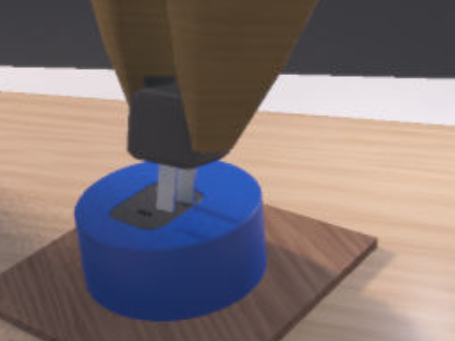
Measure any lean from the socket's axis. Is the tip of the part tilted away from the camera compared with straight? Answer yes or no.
no

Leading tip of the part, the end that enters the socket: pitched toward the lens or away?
Toward the lens

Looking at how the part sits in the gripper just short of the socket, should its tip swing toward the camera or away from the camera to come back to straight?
Its tip should swing 12° away from the camera.

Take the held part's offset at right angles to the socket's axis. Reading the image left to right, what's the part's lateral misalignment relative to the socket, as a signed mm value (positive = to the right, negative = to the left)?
+6 mm

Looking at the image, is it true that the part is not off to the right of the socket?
No

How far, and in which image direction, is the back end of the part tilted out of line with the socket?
10° to the right

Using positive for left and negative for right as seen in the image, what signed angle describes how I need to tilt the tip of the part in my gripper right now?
-10°

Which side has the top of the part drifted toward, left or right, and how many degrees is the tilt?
Right, 10°

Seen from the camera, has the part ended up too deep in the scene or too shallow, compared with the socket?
Too shallow
